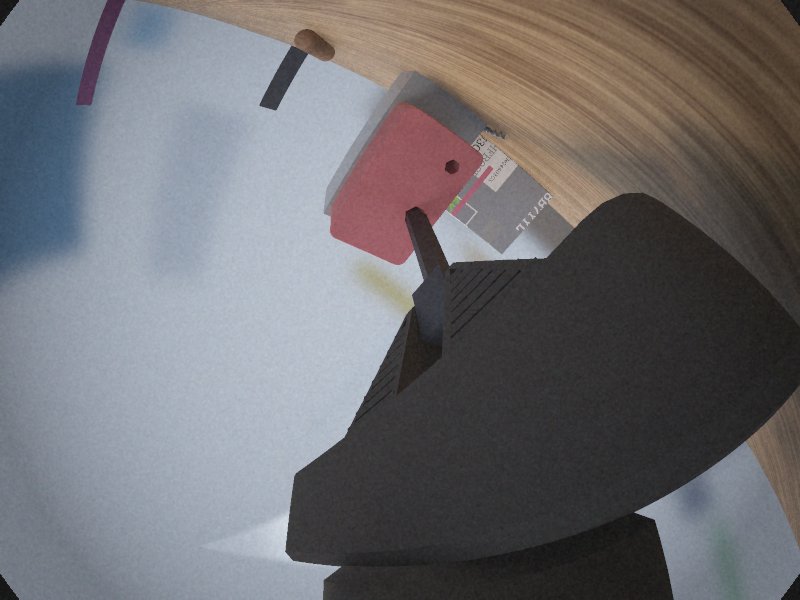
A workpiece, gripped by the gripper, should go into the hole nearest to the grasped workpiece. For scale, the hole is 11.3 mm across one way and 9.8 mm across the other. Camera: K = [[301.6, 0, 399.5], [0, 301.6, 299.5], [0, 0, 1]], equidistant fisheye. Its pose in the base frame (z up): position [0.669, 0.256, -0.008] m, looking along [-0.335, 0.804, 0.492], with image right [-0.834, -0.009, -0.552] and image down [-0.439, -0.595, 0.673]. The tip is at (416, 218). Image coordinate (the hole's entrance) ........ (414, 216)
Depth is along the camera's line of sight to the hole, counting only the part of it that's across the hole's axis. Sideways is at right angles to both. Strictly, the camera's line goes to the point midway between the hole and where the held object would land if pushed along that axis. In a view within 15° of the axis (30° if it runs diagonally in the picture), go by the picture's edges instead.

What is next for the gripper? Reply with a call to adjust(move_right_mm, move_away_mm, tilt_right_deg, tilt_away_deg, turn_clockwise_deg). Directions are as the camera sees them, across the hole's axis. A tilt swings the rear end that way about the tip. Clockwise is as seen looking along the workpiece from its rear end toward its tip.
adjust(0.0, 0.0, 2, 1, 0)
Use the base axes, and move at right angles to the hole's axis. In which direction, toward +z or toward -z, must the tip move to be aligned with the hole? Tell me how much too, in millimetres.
0.0 mm
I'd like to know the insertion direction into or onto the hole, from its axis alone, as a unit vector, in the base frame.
[0.19, 0.98, 0.00]
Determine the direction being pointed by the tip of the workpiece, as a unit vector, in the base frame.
[0.16, 0.99, -0.02]
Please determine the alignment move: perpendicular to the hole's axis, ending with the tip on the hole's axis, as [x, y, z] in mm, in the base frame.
[0.0, 0.0, 0.0]
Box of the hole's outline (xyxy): [404, 206, 424, 225]
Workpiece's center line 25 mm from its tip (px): (426, 245)
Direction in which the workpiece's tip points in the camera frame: [-0.13, -0.67, 0.73]
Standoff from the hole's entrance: 2.6 mm
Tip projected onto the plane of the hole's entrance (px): (414, 216)
